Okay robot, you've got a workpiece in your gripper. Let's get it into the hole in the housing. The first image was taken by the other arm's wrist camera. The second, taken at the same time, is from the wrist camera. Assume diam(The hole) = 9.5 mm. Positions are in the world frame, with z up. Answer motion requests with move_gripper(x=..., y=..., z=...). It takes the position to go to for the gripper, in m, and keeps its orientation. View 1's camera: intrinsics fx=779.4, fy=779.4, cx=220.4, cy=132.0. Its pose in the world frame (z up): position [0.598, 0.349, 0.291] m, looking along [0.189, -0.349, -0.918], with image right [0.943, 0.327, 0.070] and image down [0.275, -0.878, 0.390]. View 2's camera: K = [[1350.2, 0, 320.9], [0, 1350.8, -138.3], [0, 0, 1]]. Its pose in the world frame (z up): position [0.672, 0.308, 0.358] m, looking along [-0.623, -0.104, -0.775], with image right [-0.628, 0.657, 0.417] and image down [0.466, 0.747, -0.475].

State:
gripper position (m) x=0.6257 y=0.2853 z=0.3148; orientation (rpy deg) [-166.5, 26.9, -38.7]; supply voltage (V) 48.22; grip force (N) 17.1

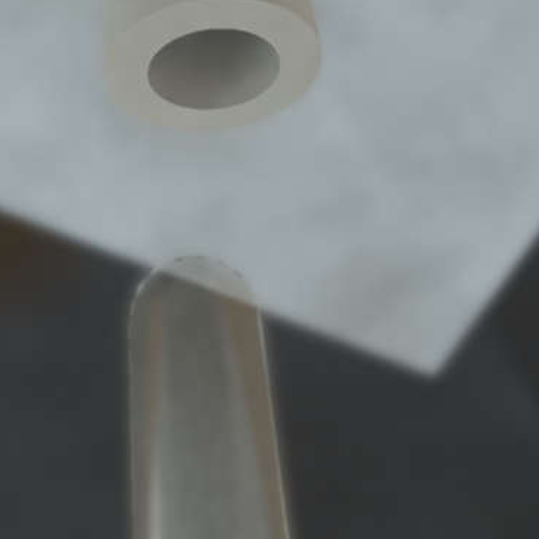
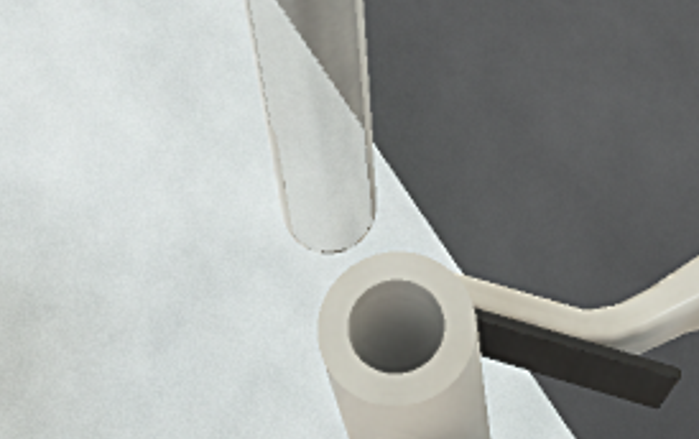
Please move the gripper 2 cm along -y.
move_gripper(x=0.6257, y=0.2653, z=0.3148)
